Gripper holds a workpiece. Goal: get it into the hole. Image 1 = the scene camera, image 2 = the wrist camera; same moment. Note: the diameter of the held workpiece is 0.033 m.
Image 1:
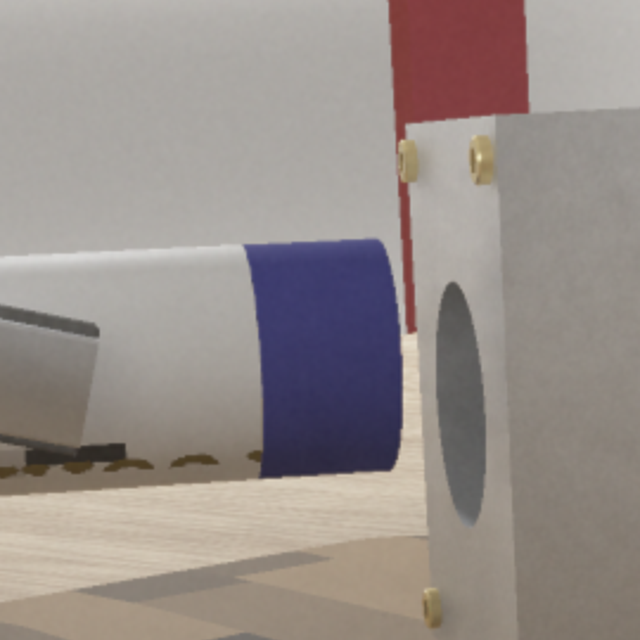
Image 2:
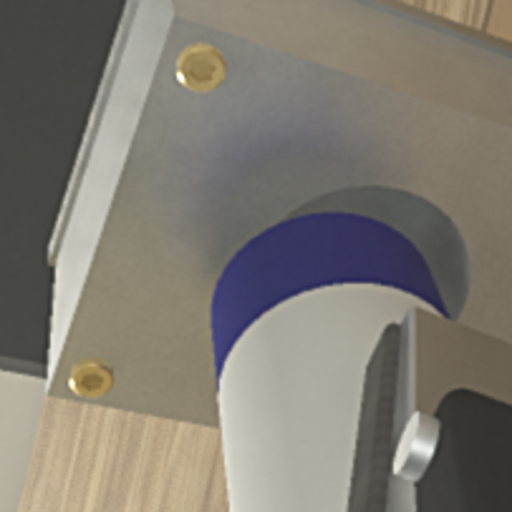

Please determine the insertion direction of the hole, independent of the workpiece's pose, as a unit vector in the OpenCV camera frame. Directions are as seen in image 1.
[0.98, -0.10, 0.16]
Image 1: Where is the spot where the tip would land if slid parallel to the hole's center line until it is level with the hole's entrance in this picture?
(457, 350)
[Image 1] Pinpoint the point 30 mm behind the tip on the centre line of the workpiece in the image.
(175, 367)
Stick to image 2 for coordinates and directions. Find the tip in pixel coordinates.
(324, 310)
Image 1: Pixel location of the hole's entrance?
(459, 405)
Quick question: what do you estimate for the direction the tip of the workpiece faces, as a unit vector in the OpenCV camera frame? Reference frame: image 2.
[-0.22, -0.52, 0.82]
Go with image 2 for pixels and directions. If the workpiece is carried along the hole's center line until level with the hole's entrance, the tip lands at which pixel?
(314, 274)
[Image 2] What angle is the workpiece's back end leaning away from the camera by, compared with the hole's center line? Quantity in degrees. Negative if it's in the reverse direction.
0
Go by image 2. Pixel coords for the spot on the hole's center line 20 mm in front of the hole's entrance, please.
(386, 359)
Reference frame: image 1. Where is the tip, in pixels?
(385, 355)
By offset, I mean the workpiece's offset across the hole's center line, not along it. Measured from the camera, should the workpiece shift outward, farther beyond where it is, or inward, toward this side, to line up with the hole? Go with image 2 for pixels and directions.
Outward
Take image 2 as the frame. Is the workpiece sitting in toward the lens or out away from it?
in
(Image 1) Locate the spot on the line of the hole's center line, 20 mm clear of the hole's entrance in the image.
(323, 415)
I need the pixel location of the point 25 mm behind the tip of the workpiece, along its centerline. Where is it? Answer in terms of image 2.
(351, 413)
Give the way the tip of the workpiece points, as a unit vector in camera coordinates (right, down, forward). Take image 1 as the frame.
[0.98, -0.08, 0.15]
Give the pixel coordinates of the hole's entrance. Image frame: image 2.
(361, 287)
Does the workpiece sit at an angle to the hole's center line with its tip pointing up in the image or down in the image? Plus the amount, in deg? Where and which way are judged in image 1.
down, 1°
